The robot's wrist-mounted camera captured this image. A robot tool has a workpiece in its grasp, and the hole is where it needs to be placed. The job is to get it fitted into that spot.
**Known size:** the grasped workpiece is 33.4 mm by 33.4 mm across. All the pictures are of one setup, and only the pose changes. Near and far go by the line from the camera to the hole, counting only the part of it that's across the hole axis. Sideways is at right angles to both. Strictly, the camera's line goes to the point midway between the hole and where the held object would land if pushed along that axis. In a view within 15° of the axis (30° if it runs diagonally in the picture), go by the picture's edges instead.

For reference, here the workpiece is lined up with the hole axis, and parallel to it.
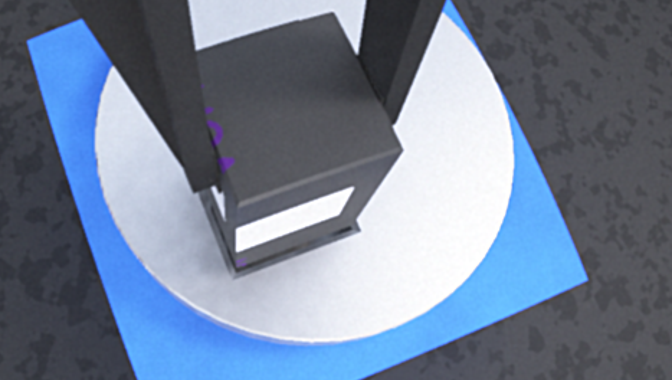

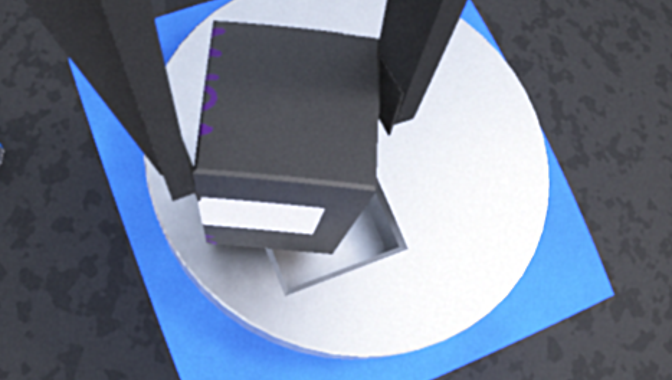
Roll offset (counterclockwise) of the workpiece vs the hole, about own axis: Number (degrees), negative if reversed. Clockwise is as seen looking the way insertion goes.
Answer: -26
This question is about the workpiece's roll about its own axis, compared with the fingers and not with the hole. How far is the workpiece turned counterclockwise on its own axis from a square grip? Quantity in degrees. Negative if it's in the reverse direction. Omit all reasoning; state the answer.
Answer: -26
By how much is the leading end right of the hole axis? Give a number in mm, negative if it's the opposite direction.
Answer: -14.2

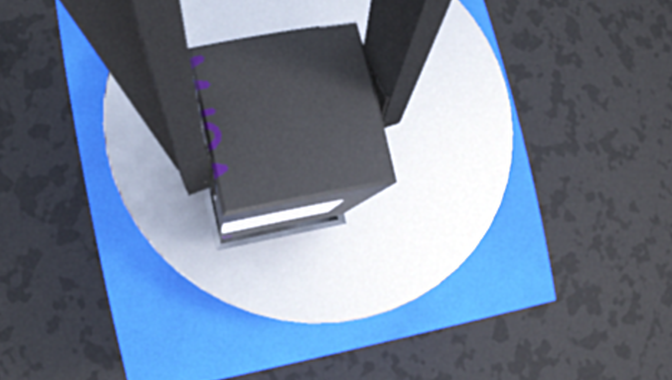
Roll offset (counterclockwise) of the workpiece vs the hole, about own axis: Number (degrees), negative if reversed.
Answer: 0
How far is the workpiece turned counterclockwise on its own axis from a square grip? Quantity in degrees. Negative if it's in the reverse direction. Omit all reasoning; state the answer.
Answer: -9
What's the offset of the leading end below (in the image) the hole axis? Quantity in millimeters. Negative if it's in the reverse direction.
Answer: -0.1
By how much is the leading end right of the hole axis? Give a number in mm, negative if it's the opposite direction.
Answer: 0.0
